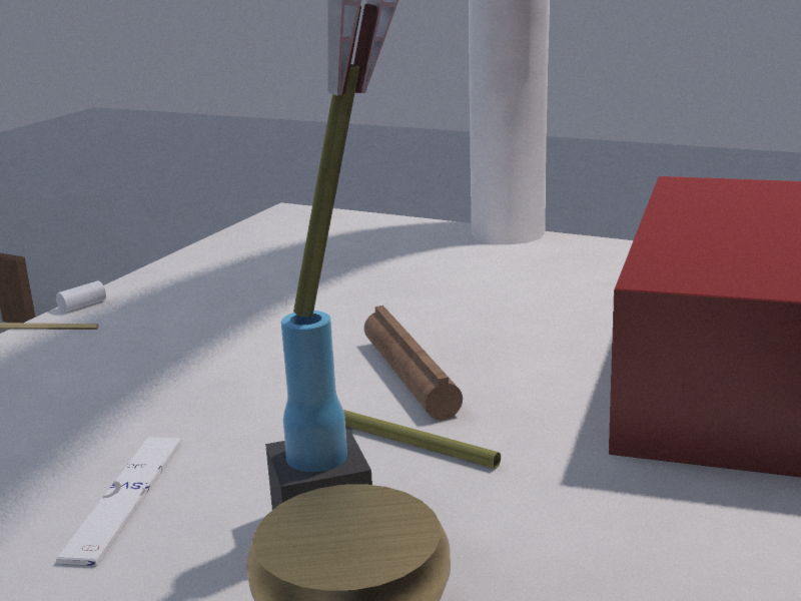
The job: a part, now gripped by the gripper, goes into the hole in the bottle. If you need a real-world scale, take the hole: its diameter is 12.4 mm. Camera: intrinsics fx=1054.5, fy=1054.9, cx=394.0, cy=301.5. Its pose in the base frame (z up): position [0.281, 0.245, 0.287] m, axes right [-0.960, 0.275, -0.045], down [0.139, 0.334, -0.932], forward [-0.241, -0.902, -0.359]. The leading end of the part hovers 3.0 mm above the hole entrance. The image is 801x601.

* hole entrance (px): (305, 319)
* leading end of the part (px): (303, 312)
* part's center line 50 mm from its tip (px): (326, 188)
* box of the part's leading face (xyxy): [293, 308, 313, 316]
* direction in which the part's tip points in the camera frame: [-0.20, 0.91, 0.35]
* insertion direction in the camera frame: [0.05, 0.93, 0.36]
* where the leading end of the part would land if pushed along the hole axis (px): (303, 319)
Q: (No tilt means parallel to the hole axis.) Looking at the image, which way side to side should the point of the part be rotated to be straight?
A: Right
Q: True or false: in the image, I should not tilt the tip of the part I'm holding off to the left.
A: True
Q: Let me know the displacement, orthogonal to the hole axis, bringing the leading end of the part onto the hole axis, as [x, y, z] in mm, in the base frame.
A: [-0.9, -0.7, 0.0]
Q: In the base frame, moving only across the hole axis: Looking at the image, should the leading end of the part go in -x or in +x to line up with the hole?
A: -x
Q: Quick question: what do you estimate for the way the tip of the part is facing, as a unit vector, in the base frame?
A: [0.23, -0.07, -0.97]
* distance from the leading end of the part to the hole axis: 1.1 mm
